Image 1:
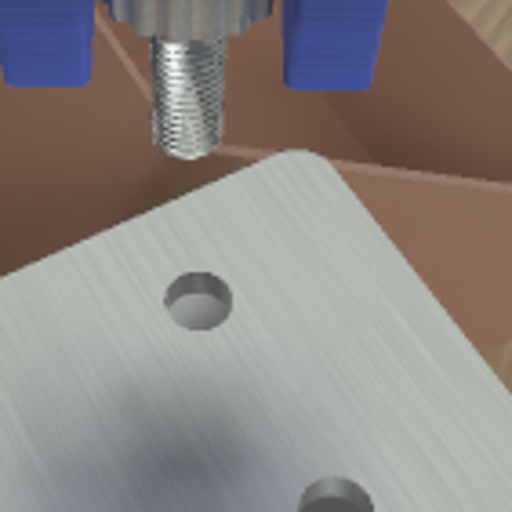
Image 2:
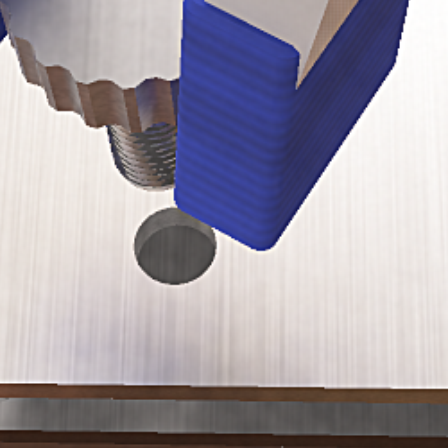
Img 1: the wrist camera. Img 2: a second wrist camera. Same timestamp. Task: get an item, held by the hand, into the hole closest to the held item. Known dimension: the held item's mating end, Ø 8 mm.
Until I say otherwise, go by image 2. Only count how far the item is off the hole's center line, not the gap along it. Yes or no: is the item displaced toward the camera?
Yes
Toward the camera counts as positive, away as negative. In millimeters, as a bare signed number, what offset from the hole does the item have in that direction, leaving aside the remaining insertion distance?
3.0
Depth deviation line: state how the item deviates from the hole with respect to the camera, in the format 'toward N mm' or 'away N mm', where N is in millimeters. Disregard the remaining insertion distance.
toward 3.0 mm
